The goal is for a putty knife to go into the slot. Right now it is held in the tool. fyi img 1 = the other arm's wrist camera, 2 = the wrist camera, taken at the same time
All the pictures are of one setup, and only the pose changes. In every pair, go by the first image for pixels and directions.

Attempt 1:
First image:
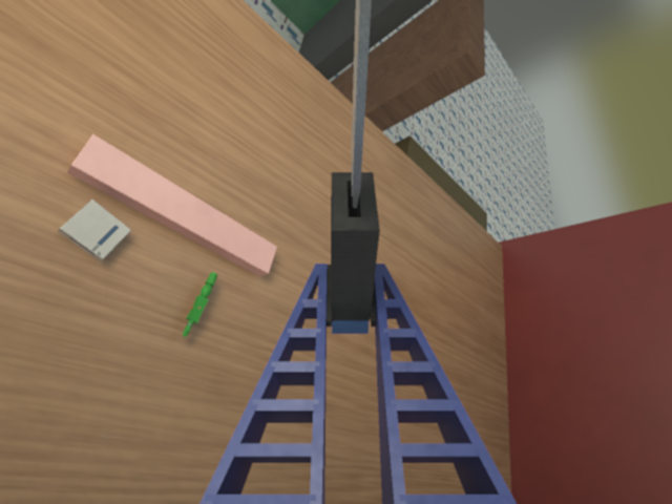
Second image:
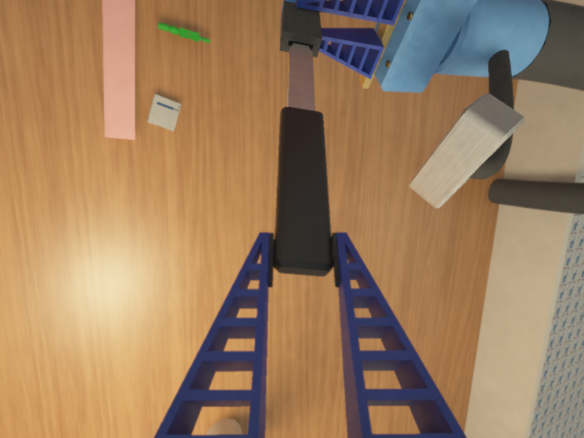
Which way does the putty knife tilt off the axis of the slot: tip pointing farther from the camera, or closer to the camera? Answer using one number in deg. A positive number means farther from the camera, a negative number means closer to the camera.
-0.4
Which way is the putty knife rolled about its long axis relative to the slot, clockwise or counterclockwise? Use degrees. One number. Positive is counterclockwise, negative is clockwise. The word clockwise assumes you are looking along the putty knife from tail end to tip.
0.0
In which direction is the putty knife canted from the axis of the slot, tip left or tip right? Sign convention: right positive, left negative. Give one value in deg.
0.0
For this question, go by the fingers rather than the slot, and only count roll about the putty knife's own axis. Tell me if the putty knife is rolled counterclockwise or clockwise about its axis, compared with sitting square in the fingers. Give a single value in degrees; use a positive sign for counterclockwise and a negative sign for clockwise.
-10.3
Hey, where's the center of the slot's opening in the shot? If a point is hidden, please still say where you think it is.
(353, 197)
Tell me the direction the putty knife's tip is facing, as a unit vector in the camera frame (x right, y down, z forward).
[0.00, 0.69, 0.72]

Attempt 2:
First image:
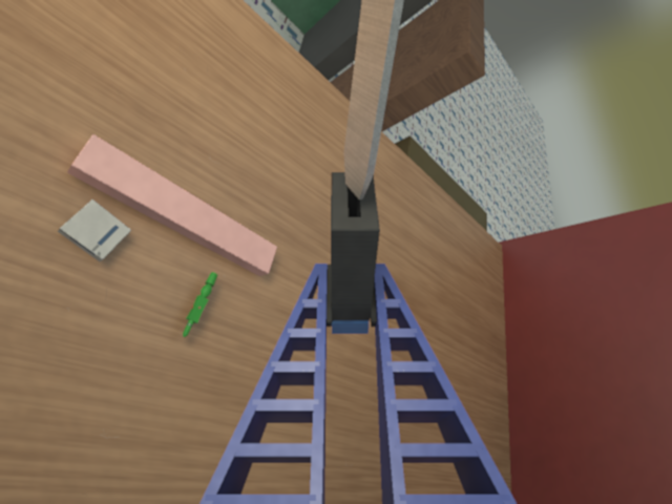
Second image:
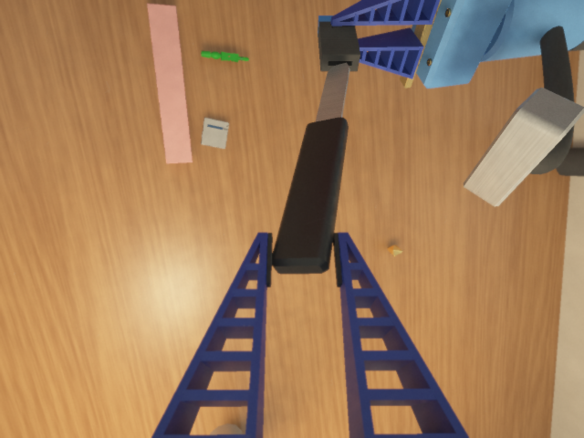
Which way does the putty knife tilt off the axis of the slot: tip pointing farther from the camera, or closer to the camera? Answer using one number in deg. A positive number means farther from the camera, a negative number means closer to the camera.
-11.4
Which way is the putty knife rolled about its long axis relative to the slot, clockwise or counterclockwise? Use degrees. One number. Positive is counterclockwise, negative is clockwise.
20.8
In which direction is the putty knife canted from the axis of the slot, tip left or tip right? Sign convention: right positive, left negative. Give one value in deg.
-5.3
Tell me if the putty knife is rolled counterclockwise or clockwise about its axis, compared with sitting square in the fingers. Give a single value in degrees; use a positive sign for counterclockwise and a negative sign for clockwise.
20.2
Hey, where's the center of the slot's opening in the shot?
(353, 197)
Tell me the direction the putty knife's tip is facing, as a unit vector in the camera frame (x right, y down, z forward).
[-0.10, 0.81, 0.58]

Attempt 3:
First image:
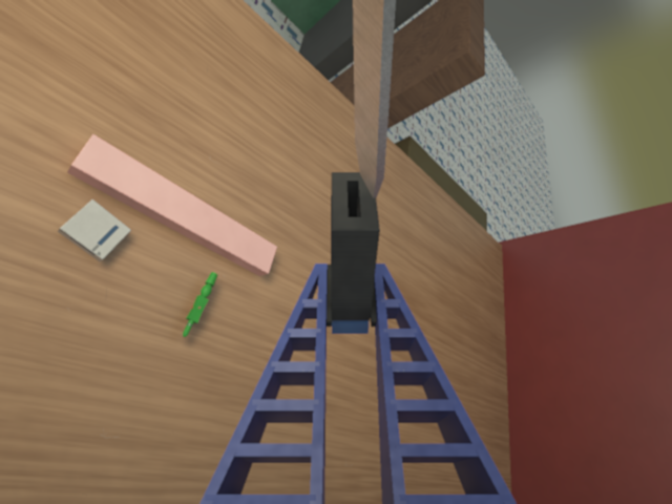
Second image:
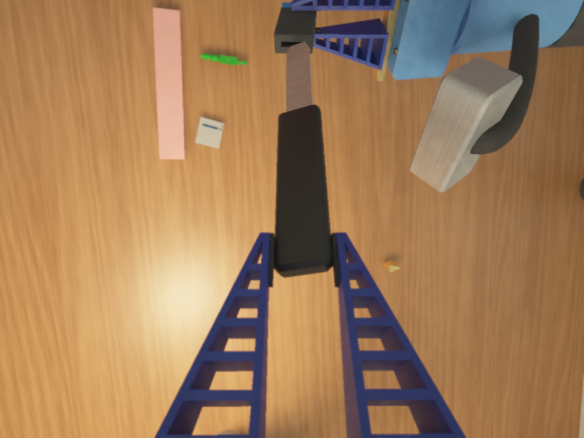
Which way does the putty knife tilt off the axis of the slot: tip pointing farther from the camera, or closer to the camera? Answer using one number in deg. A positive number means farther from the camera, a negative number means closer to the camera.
6.2
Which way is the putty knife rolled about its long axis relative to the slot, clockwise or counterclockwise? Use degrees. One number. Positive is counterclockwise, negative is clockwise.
17.0
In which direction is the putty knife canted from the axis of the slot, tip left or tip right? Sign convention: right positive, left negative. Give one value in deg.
2.4
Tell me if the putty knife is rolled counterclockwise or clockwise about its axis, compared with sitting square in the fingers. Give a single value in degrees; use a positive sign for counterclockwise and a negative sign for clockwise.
19.0
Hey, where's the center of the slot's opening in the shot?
(353, 197)
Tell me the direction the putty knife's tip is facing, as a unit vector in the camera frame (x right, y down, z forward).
[0.05, 0.61, 0.79]
